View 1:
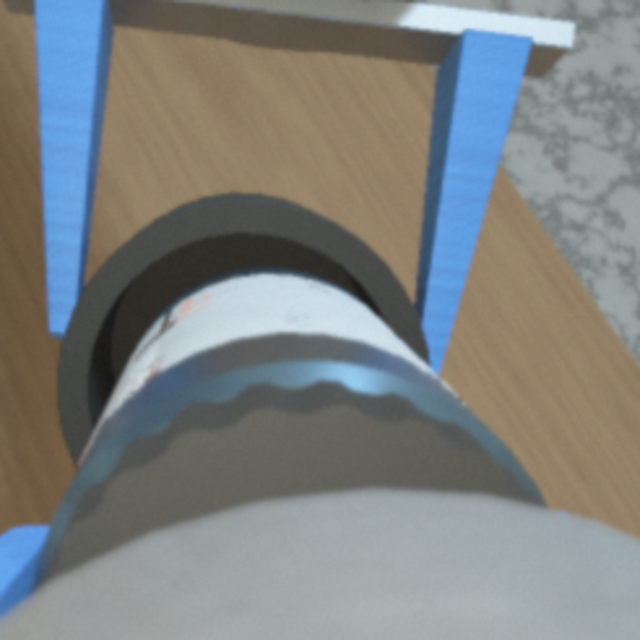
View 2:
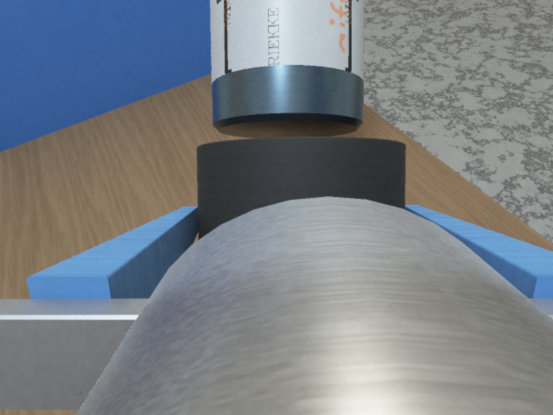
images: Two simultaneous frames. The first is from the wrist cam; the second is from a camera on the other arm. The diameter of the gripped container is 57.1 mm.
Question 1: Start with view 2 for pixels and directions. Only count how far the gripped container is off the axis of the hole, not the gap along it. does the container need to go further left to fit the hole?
no
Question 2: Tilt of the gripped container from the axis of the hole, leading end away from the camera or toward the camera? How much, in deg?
0°
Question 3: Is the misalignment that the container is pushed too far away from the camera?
Yes
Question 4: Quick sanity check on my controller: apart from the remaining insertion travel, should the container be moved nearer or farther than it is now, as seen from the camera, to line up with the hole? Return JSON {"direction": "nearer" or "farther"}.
{"direction": "nearer"}
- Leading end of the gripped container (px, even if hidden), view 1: (265, 413)
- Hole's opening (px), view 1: (244, 394)
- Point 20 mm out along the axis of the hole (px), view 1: (245, 415)
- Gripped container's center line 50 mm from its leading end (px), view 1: (276, 481)
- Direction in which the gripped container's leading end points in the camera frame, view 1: [0.00, -0.29, 0.96]
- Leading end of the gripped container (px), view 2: (287, 131)
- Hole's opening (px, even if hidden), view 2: (299, 148)
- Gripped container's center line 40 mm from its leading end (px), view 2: (286, 25)
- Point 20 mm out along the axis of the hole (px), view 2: (298, 94)
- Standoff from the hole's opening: 0.66 cm
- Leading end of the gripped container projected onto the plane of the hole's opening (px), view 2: (287, 148)
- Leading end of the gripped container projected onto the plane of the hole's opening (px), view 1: (264, 406)
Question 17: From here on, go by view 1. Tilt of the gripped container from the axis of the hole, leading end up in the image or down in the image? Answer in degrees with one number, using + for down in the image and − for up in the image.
0
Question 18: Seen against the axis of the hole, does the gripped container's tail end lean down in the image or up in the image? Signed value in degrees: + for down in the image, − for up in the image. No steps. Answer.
0
